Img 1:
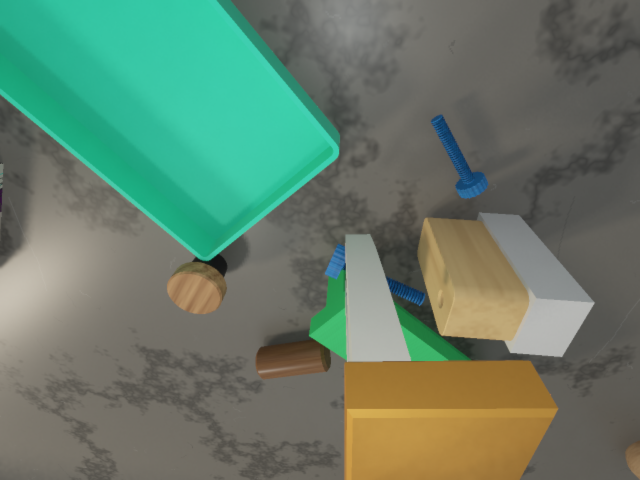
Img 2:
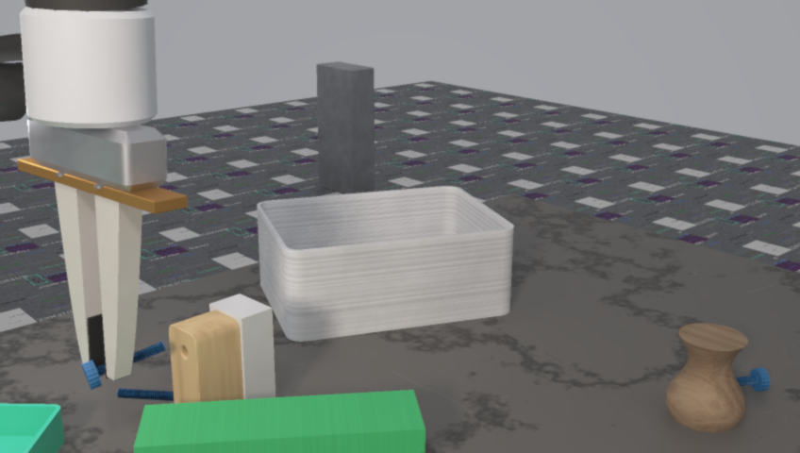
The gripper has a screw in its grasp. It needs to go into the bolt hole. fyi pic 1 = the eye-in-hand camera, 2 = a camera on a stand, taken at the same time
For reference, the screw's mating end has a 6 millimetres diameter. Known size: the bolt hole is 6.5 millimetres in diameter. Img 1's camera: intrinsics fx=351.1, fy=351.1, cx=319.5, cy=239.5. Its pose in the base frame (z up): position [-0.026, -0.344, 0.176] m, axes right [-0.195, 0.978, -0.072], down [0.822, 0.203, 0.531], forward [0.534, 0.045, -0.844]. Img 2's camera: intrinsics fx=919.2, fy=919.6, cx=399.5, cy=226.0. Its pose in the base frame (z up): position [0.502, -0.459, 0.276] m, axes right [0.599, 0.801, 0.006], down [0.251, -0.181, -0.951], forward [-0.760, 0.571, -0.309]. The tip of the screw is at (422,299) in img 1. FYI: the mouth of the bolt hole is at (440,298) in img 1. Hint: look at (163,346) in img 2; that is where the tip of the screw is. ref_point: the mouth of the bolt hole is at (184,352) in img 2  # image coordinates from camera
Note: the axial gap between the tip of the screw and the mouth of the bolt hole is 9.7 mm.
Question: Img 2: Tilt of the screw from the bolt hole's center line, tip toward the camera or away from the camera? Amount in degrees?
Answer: Toward, 20°
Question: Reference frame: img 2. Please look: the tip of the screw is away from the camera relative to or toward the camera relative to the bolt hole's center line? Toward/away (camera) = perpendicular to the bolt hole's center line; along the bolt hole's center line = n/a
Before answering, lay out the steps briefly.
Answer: Img 2: tip at (163,346), bolt hole at (184,352)
Img 1: tip at (422,299), bolt hole at (440,298)
Let g be the gap along the axis, d the offset away from img 2's camera, and s the offset downward in img 2
s ≈ -6.9 mm
In img 2 it looks 8.9 mm out along the axis: 0.88 g + 0.48 d = 8.9
In img 1 it looks 0.7 mm across the axis (down is positive): -0.98 d - 0.21 s = 0.7
Solving: g = 9.7 mm, d = 0.8 mm
Answer: Away
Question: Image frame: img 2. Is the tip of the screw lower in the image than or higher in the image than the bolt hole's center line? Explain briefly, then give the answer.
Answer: Tip at (163,346), bolt hole at (184,352)
Gap along the axis ≈ 9.7 mm
Pushed straight in, it lands at (179,340)
Its miss has a component of 12.6 px up in the image
Scale that way ≈ 1.83 px/mm
Offset = 12.6 / 1.83 = 6.9 mm
Answer: Higher
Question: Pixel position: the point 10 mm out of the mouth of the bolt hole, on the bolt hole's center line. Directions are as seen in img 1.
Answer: (417,297)
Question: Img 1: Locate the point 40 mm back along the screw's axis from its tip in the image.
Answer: (335,260)
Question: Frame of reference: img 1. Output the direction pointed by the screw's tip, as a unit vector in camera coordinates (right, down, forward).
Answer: [0.91, 0.40, -0.05]
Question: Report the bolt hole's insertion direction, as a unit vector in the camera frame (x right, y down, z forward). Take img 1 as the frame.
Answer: [1.00, 0.07, -0.04]
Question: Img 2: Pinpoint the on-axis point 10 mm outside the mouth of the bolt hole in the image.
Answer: (168,358)
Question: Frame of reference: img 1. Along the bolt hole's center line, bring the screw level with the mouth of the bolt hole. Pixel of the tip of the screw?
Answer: (445,300)
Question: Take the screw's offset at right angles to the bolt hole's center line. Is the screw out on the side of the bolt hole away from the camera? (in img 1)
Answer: No
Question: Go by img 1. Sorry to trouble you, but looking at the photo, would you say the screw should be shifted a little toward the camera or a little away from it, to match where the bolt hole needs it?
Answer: away
